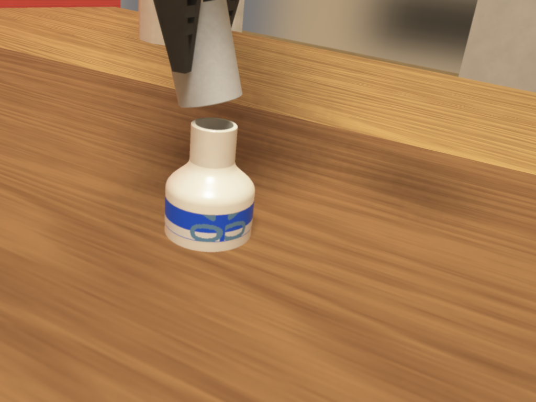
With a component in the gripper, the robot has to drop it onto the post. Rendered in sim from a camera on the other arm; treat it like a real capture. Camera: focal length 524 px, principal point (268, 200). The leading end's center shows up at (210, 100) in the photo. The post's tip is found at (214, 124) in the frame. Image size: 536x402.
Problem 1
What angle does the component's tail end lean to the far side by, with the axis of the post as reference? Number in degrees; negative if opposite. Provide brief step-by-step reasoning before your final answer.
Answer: If it were straight, the component would be seen about 75° from end-on
It's seen about 81° from end-on
Its tail end leans 81 - 75 = 6° to the far side, so its leading end points to the near side
Answer: 6
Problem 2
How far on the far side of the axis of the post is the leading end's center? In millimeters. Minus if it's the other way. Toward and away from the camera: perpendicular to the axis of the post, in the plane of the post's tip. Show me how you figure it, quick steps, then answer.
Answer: Leading end at (210, 100), post at (214, 124)
Gap along the axis ≈ 6.6 mm
Pushed straight on, it lands at (209, 118)
Its miss has a component of 5.3 px to the far side
Scale that way ≈ 0.83 px/mm
Offset = 5.3 / 0.83 = 6.4 mm
Answer: 6.4
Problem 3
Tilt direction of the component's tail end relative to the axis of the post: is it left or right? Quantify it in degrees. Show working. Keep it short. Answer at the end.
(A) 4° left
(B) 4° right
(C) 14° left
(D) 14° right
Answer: Leading end at (210, 100)
20 mm back along its center line: (199, 41)
If it were straight, that would be at (214, 41)
The difference has a component of 14.7 px left
At about 3.0 px/mm, that's 14.7 / 3.0 = 4.9 mm
Its tail end leans asin(4.9 / 20) = 14° that way, so its leading end points right
Answer: C
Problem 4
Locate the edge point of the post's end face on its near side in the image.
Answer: (214, 131)
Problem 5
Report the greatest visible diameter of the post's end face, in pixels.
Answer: 47
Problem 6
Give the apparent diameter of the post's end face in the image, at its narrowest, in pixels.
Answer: 14
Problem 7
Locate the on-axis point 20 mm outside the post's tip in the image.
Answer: (218, 65)
